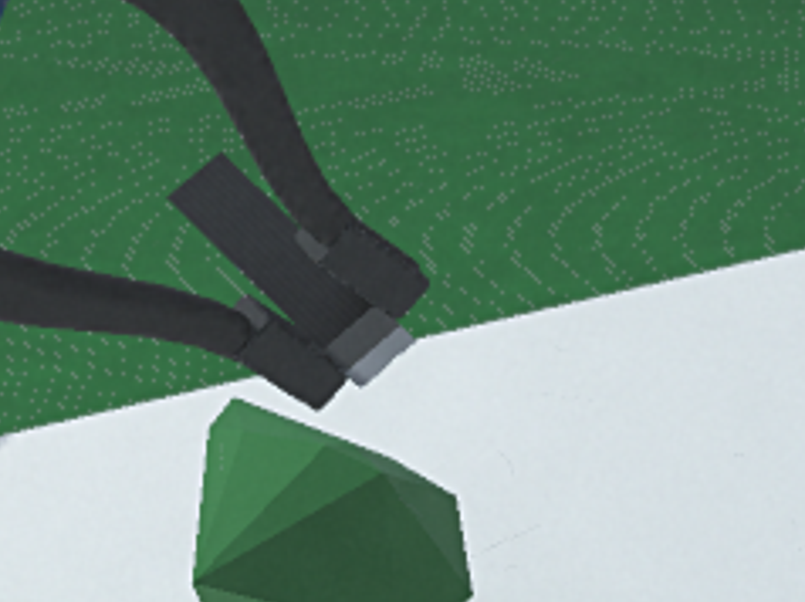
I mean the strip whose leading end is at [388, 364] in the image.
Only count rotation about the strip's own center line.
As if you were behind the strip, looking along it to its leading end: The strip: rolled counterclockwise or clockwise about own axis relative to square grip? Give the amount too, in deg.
counterclockwise, 18°
